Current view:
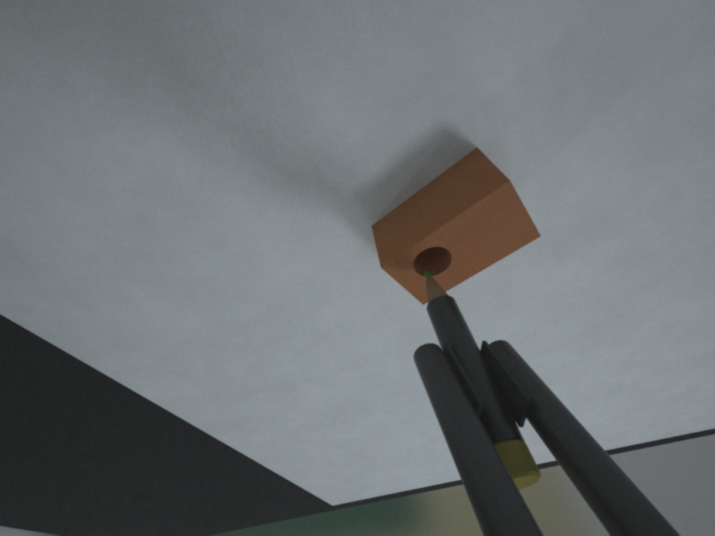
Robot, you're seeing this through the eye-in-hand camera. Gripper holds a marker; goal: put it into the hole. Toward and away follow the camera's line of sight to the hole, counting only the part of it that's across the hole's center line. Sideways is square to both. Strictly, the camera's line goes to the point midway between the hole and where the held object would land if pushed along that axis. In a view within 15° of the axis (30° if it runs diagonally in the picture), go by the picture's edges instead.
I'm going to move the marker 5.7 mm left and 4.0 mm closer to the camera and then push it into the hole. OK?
Not yet. That move goes the wrong way. Shift the marker 5.7 mm right and 4.0 mm closer to the camera. Then push it straight in.
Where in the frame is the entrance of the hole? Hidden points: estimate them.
[432, 262]
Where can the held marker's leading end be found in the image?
[426, 271]
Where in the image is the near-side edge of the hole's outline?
[427, 248]
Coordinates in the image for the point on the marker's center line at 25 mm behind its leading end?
[438, 300]
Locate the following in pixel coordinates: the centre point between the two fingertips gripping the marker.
[462, 353]
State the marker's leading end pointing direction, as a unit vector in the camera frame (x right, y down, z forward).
[-0.11, -0.63, 0.77]
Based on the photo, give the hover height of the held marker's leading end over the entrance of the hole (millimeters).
1.5
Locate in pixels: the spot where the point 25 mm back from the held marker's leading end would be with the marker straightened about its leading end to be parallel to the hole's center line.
[437, 301]
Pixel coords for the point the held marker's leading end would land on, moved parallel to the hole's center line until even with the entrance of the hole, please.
[425, 269]
